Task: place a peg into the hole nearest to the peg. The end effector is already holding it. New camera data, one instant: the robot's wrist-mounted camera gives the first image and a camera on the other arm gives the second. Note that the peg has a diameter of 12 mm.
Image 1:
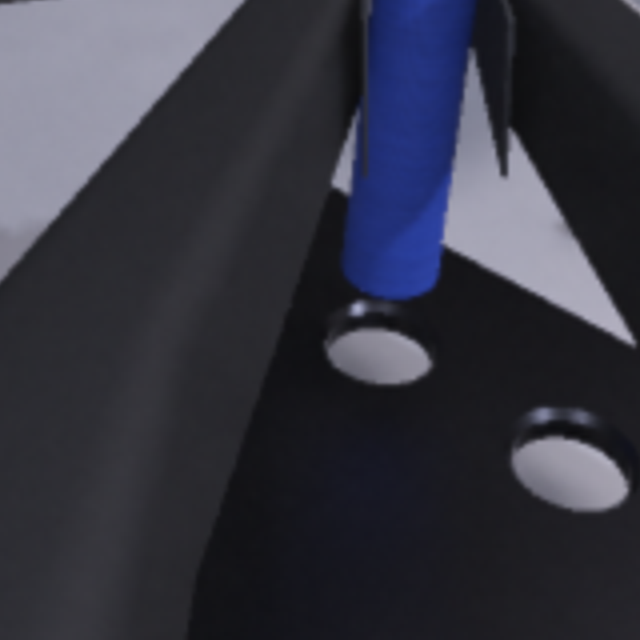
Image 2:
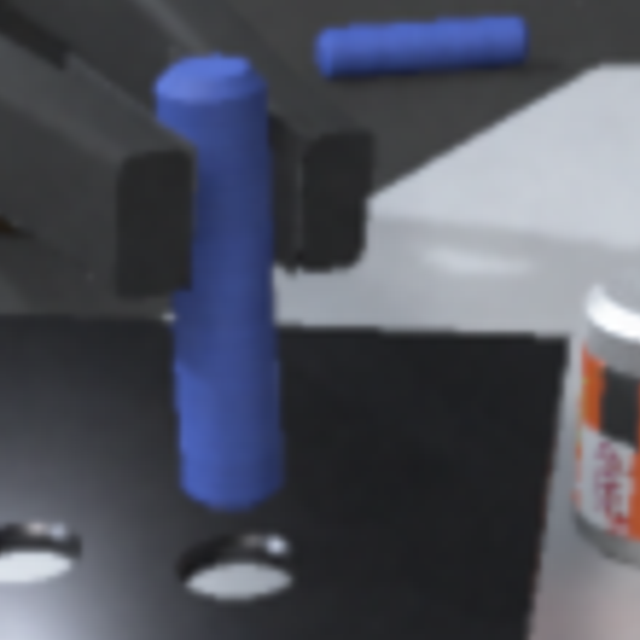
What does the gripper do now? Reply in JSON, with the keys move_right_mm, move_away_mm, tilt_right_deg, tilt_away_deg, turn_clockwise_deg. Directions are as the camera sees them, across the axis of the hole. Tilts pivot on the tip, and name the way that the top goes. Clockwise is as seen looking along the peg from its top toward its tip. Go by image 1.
{"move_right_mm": 0.0, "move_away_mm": 0.3, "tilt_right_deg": -1, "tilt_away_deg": 0, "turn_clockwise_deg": 0}
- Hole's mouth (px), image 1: [380, 340]
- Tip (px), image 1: [388, 279]
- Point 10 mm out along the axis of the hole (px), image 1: [388, 275]
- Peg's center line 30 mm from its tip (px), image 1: [415, 64]
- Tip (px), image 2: [234, 494]
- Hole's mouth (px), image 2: [238, 564]
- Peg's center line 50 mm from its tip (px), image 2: [210, 79]
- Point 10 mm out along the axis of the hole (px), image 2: [235, 492]
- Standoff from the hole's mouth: 9.6 mm
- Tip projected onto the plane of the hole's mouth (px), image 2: [237, 563]
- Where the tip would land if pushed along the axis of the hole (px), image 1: [381, 342]
